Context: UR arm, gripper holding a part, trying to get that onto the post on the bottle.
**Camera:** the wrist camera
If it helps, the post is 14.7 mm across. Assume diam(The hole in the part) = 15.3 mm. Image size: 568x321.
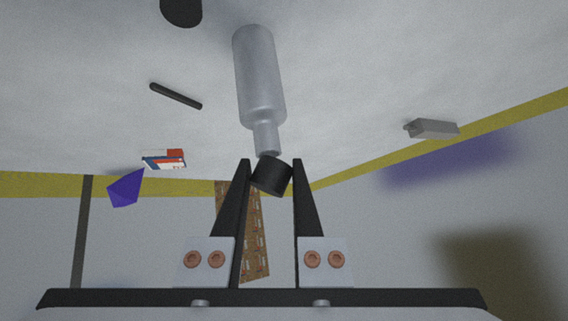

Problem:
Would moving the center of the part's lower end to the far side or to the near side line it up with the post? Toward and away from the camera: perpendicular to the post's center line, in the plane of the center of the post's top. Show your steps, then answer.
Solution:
Leading end at [277, 163], post at [268, 155]
Gap along the axis ≈ 7.3 mm
Pushed straight on, it lands at [275, 151]
Its miss has a component of 3.4 px to the near side
Scale that way ≈ 0.64 px/mm
Offset = 3.4 / 0.64 = 5.3 mm
Answer: Far side
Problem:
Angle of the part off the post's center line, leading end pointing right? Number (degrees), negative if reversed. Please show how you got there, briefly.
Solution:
Leading end at [277, 163]
10 mm back along its center line: [269, 180]
If it were straight, that would be at [280, 181]
The difference has a component of 10.3 px left
At about 1.93 px/mm, that's 10.3 / 1.93 = 5.3 mm
Its back end leans asin(5.3 / 10) = 32° that way, so its leading end points right
Answer: +32
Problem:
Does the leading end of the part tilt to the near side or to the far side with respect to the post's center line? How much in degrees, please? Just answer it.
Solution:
0°
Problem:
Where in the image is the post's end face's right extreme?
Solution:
[281, 153]
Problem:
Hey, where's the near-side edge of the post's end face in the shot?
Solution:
[268, 150]
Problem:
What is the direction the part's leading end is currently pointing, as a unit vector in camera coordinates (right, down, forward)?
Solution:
[0.40, -0.87, 0.29]
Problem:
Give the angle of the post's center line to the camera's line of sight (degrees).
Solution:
70°
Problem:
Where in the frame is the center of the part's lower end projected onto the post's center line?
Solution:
[270, 167]
